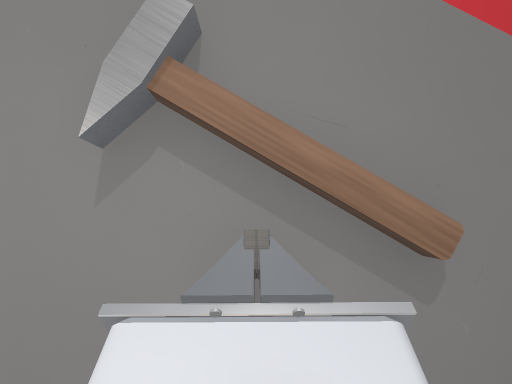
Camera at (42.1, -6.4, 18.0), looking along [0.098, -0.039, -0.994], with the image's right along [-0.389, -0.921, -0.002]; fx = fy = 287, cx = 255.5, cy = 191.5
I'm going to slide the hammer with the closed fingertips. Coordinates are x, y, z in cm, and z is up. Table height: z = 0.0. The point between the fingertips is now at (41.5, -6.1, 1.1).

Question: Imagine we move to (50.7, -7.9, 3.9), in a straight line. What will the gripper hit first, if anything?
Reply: Nothing
